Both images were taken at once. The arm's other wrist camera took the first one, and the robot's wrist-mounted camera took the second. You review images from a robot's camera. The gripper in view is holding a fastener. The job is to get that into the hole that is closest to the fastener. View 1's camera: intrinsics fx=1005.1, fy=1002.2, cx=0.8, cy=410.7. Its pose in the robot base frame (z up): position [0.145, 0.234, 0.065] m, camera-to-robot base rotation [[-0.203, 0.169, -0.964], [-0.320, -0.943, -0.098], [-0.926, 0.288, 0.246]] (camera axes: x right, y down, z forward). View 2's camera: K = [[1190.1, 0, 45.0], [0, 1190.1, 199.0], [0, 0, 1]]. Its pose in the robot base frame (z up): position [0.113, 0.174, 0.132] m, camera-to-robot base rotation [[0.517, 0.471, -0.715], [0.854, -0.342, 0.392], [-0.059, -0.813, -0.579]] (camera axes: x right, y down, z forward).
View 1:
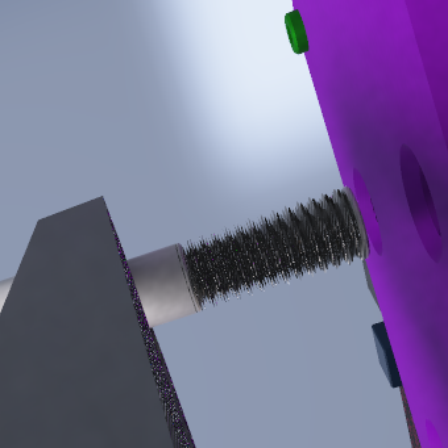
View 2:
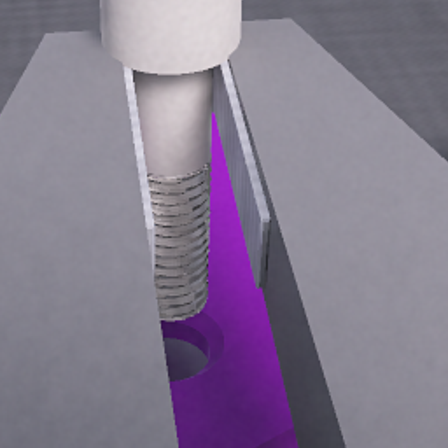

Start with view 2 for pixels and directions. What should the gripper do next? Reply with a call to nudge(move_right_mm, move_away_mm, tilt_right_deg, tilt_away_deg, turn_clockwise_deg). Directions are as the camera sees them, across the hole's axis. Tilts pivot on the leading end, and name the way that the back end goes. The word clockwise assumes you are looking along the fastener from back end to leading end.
nudge(-0.4, 0.1, 0, 0, 0)
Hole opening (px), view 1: (420, 204)
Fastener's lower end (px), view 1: (358, 221)
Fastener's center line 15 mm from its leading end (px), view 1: (214, 269)
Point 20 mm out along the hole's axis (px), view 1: (225, 268)
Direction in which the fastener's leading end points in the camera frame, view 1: [0.93, -0.29, -0.25]
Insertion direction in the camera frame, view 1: [0.93, -0.29, -0.25]
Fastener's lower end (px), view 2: (170, 298)
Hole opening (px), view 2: (165, 340)
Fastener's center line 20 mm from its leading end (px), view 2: (170, 136)
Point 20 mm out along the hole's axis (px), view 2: (165, 188)
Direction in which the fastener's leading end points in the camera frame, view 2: [0.06, 0.81, 0.58]
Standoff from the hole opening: 6 mm
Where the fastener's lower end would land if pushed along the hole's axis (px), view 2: (169, 341)
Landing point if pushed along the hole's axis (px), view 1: (420, 201)
